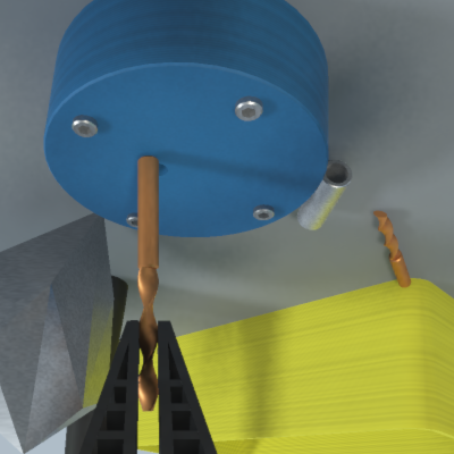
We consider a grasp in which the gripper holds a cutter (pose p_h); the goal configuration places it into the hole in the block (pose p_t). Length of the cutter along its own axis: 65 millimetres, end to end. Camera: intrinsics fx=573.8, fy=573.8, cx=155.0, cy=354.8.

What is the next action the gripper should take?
Swing the cutter's tail end 5 deg left and 9 deg towards the camera, pivoting on its leading end. Shift the cutter 2.5 mm right and 6.6 mm away from the camera. Then push it straight in.
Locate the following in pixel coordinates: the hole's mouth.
[157, 169]
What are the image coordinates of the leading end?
[148, 159]
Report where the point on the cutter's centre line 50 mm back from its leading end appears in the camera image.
[148, 350]
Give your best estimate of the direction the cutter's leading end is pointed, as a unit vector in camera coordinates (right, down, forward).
[0.00, -0.99, 0.12]
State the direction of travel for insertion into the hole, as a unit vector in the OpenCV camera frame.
[0.08, -0.96, 0.28]
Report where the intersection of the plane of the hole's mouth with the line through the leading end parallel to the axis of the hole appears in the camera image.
[148, 153]
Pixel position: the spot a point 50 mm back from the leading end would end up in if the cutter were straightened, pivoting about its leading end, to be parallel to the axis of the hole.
[130, 342]
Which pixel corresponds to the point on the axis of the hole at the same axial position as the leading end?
[156, 175]
